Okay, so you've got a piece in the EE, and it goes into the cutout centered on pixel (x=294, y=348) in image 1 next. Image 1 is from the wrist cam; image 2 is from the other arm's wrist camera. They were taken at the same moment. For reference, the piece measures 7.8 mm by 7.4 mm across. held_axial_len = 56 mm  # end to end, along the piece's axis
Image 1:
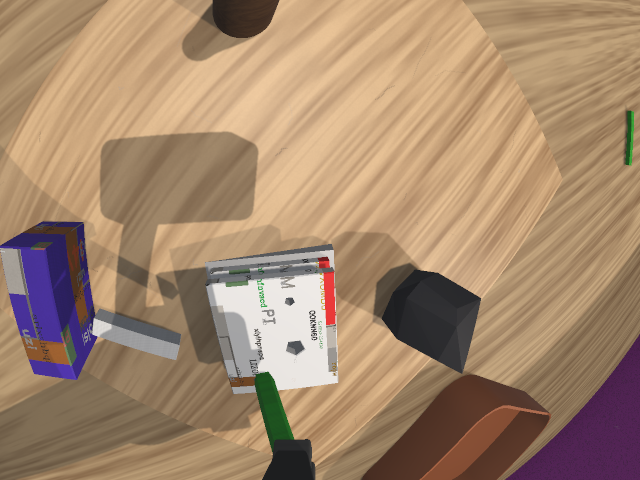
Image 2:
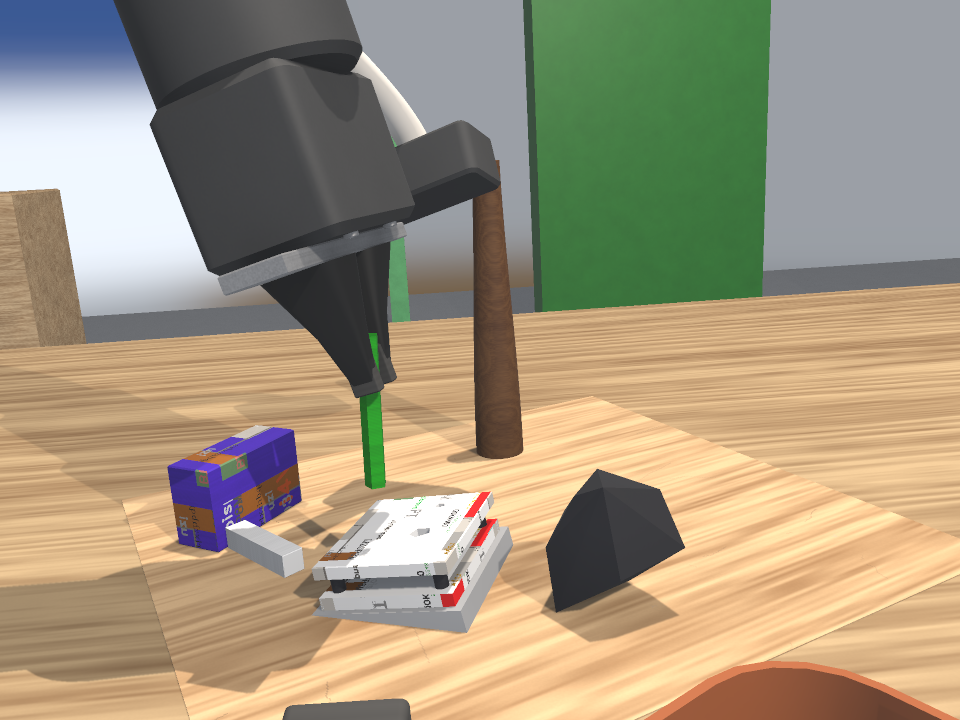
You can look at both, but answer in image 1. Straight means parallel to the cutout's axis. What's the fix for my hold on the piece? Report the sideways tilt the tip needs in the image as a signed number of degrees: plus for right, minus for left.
10°

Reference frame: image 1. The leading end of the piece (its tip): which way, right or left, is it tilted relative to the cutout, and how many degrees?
Left, 10°

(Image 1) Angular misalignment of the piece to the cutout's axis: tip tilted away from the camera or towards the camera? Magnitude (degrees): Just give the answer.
Away, 1°

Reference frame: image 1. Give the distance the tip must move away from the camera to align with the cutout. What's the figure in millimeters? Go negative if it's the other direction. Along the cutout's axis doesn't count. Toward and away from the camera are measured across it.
0.1

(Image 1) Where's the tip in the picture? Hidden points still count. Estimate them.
[263, 379]

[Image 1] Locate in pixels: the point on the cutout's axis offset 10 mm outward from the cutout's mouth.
[297, 362]

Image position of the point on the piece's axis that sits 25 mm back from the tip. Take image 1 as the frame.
[278, 428]

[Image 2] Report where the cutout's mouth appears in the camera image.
[419, 531]

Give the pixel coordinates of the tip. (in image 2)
[376, 485]

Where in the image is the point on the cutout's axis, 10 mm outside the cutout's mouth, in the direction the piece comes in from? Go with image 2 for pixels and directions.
[414, 506]

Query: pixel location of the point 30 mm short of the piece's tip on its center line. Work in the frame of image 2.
[371, 406]

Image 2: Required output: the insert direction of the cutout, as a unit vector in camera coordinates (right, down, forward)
[0.19, 0.96, 0.21]

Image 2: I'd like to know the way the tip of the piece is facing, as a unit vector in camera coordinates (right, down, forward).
[0.02, 0.97, 0.25]

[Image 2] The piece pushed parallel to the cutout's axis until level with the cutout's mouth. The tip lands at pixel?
[387, 532]

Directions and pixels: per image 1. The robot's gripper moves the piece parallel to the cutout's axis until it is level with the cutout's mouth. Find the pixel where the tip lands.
[263, 349]

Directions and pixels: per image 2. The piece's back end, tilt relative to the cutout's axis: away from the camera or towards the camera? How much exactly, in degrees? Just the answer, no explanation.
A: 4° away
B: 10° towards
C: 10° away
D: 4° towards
D

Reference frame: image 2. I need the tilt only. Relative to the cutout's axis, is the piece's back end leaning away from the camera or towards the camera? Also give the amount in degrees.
Towards, 4°
